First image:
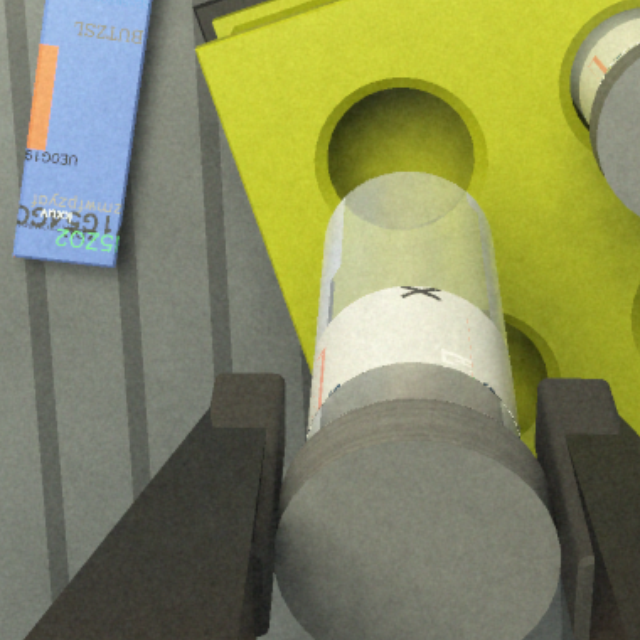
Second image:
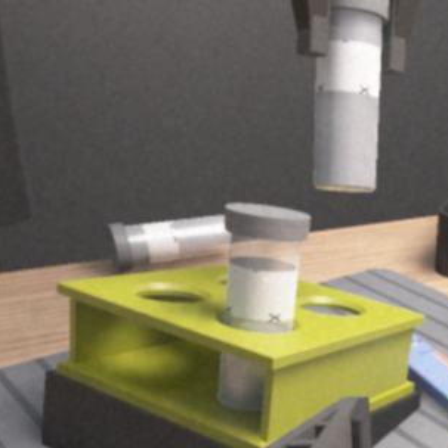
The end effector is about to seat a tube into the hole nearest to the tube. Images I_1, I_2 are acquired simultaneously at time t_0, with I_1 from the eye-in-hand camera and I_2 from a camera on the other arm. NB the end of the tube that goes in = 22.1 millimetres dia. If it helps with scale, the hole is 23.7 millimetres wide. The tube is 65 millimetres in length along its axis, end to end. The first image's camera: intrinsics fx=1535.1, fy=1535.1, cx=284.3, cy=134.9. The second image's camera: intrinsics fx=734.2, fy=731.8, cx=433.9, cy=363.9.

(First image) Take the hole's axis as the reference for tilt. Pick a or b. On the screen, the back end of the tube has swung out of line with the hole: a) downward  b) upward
a
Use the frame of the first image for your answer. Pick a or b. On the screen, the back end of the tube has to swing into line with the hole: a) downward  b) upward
b
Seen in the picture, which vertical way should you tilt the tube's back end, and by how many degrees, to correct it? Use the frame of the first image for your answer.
Up, 9°
